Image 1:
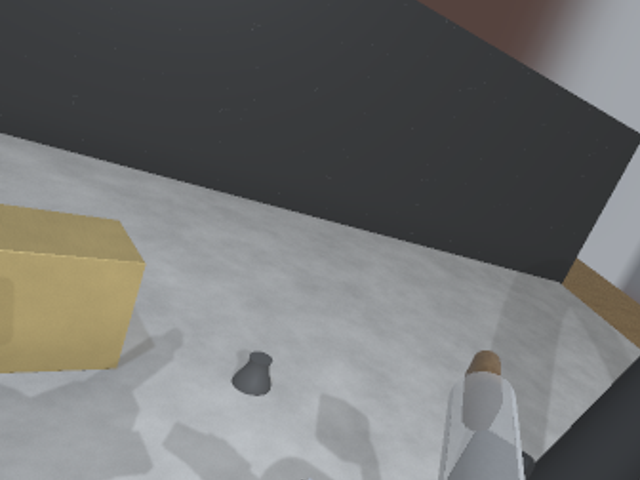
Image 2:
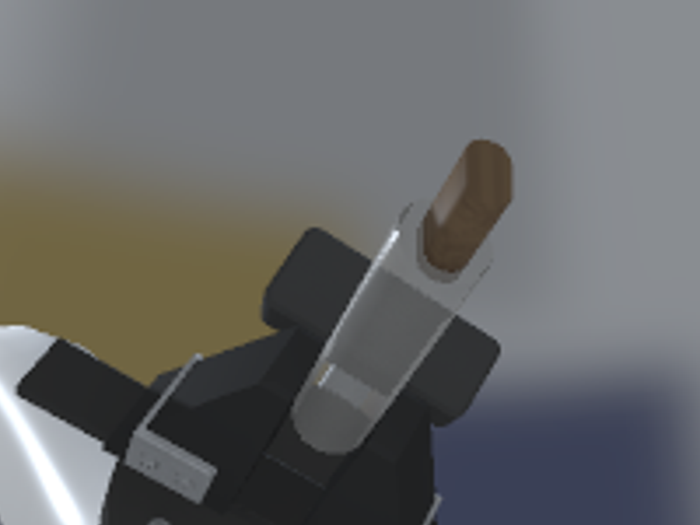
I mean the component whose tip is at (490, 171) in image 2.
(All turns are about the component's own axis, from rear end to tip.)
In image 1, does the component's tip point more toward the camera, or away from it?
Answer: Away

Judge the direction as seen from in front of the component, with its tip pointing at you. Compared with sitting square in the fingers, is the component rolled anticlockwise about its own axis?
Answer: Yes

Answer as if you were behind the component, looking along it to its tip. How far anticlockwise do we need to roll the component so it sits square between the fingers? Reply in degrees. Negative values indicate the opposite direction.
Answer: +26
